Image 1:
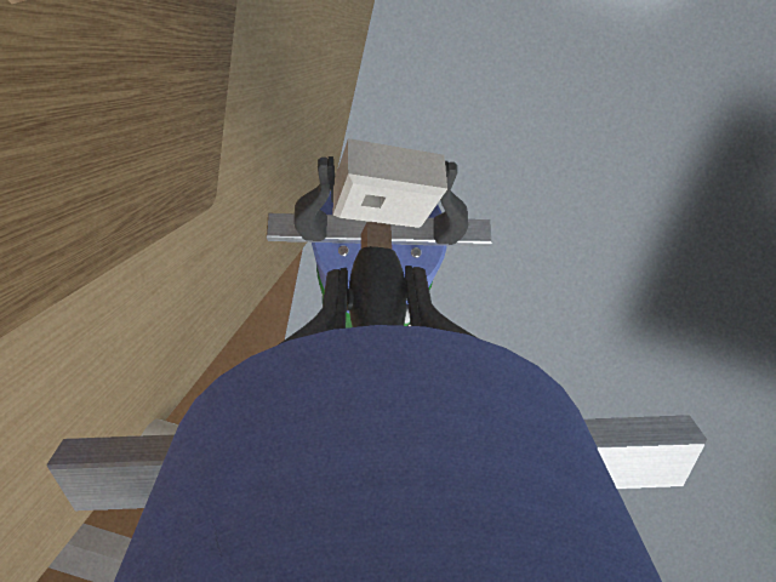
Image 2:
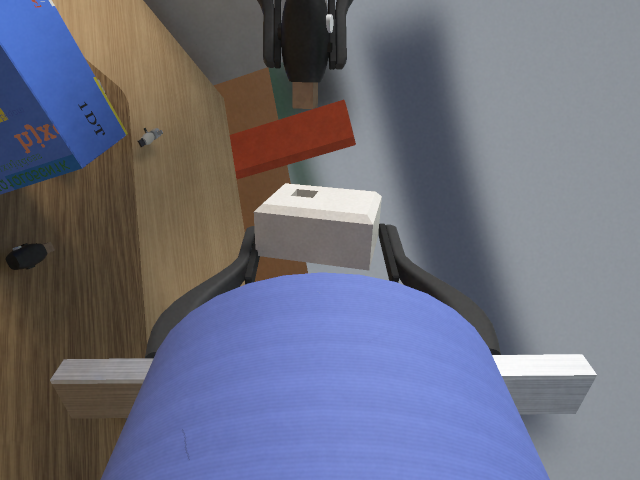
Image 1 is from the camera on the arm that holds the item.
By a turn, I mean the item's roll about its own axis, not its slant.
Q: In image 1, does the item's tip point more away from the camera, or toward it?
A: Away

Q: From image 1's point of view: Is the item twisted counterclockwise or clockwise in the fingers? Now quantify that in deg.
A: 16° clockwise

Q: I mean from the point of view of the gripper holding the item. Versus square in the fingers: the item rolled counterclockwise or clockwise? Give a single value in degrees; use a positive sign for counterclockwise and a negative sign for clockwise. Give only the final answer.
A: -16
